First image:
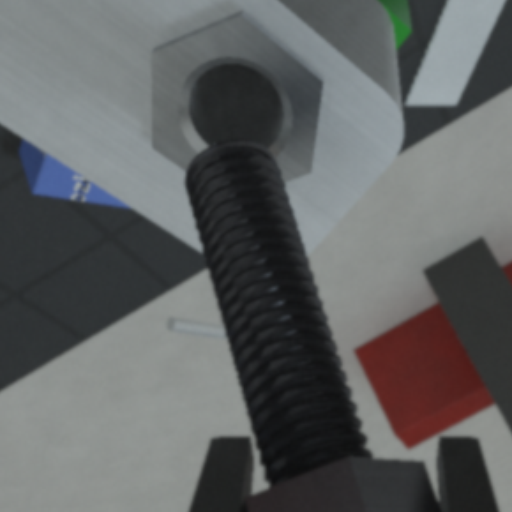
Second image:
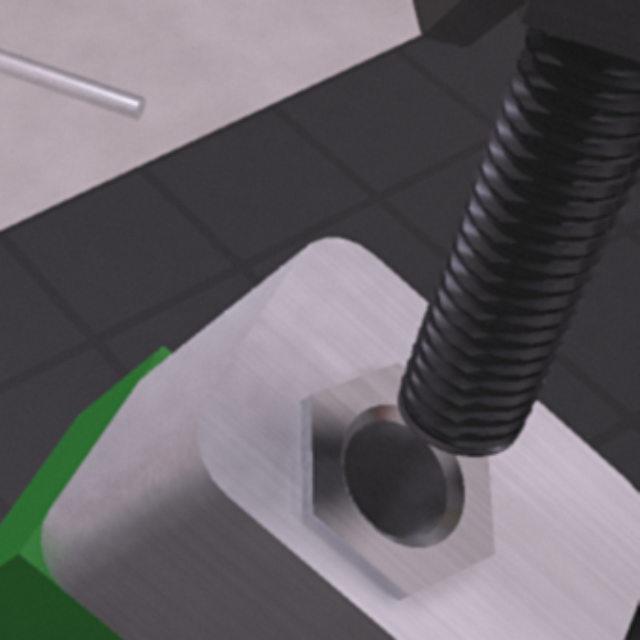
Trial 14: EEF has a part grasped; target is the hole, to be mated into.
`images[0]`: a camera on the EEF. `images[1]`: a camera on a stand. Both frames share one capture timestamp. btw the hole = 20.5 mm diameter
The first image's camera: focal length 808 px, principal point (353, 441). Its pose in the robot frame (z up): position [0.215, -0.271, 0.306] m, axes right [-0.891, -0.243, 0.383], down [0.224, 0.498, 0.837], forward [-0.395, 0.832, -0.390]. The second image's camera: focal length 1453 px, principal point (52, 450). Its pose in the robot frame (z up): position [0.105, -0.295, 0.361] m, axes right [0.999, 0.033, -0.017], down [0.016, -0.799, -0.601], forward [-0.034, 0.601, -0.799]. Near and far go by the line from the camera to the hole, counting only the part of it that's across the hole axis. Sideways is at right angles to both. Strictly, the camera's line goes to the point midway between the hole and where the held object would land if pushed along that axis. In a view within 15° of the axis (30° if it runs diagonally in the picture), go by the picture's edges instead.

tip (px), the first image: (230, 172)
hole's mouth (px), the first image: (235, 116)
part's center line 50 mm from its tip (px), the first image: (293, 383)
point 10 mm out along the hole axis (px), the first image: (230, 137)
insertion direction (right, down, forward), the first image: [0.00, -0.71, 0.70]
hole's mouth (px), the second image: (404, 475)
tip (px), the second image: (458, 412)
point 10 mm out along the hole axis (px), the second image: (443, 454)
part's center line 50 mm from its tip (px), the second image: (566, 147)
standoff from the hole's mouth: 15.0 mm
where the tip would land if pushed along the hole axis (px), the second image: (398, 445)
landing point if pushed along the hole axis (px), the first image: (238, 139)

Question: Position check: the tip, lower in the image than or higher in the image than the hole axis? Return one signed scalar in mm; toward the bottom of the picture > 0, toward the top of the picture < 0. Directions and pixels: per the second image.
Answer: -4.7

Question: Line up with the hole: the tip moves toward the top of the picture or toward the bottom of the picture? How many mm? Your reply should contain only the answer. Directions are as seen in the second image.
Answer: down, 4.7 mm

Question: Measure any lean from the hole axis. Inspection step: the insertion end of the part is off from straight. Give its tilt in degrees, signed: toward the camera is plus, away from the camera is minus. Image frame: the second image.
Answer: -7°

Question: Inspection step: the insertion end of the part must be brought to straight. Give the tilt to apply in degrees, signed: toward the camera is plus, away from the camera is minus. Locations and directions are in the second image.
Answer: 7°

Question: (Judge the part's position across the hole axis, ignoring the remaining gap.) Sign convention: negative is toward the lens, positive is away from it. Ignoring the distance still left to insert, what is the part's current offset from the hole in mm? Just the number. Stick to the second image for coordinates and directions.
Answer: 2.0

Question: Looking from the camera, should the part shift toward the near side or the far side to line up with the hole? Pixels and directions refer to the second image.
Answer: Near side

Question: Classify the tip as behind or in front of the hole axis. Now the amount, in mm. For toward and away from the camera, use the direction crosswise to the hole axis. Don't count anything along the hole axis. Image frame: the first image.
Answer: behind, 4.8 mm

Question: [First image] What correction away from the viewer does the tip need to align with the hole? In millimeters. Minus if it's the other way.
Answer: -4.8

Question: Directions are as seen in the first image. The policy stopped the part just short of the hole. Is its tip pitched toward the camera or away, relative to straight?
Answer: Its tip is pitched toward the camera.

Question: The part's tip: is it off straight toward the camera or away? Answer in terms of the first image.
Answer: Toward, by 17°.
